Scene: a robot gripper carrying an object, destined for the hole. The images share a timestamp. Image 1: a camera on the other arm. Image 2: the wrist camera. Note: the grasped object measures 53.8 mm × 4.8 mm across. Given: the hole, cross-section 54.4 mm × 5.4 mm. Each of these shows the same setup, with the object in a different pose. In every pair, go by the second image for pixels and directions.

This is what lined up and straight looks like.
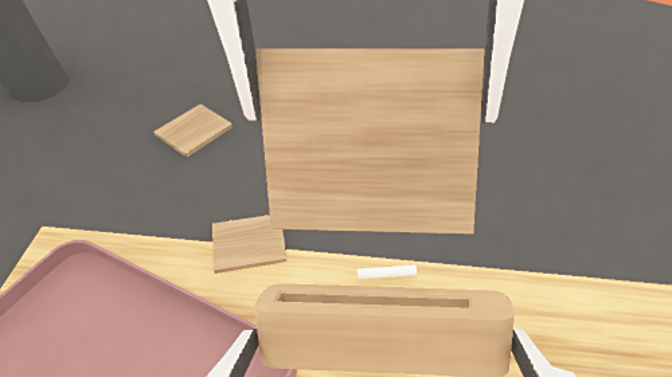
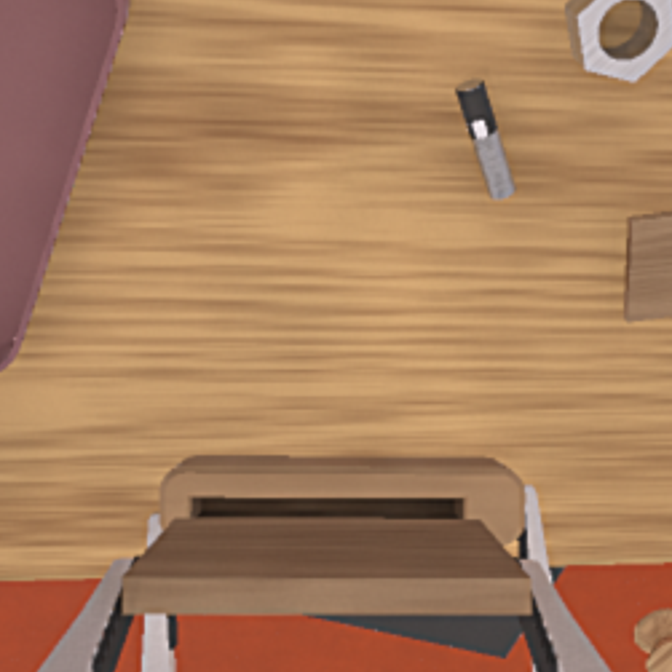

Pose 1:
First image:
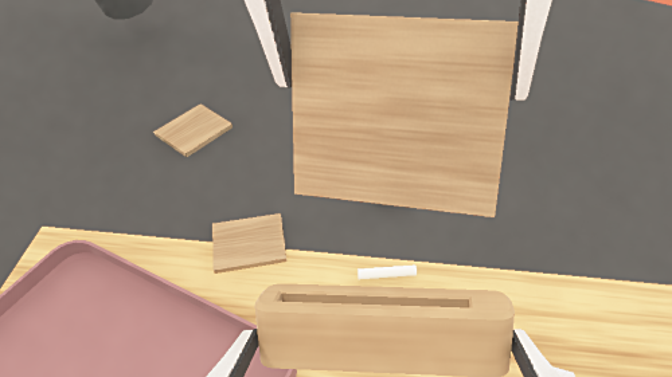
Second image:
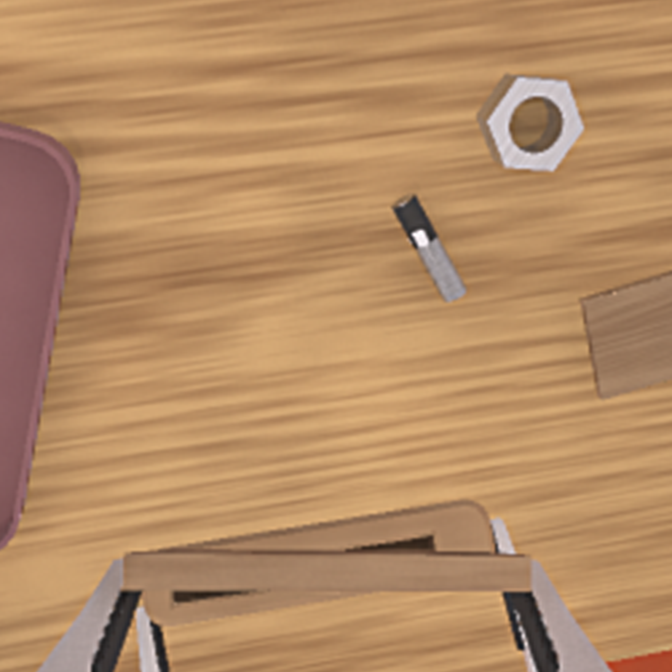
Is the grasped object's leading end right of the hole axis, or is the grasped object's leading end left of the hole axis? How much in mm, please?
5 mm right
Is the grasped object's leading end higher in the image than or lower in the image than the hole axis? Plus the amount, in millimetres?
2 mm higher
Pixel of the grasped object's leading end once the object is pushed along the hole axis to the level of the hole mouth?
x=329, y=559

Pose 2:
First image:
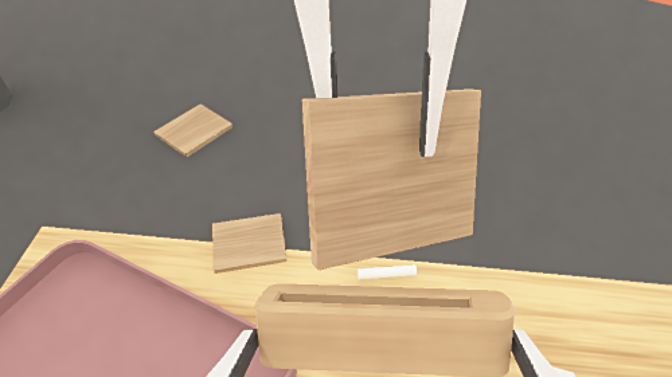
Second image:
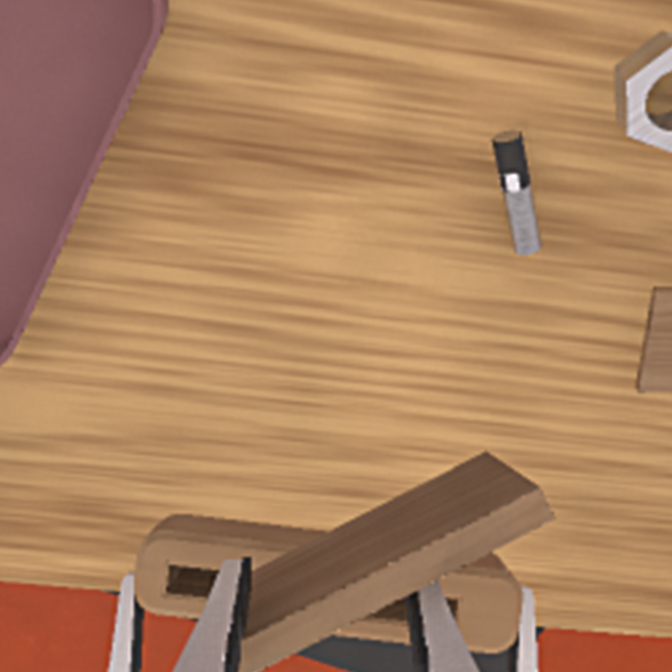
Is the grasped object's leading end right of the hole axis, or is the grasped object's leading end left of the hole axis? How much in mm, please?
8 mm right
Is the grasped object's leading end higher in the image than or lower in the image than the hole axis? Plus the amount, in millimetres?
14 mm higher
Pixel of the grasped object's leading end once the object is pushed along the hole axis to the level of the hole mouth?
x=355, y=522
